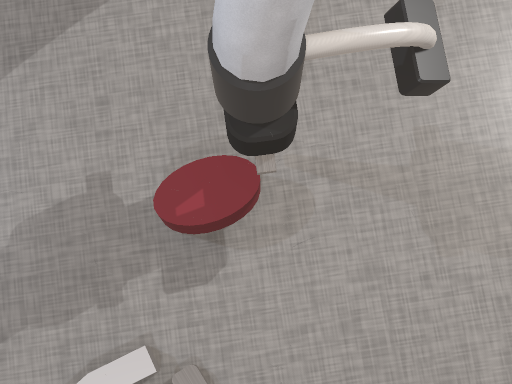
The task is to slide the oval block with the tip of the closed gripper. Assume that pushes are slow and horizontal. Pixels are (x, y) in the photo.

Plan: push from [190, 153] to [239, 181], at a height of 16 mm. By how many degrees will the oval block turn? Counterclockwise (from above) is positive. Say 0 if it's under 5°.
-33
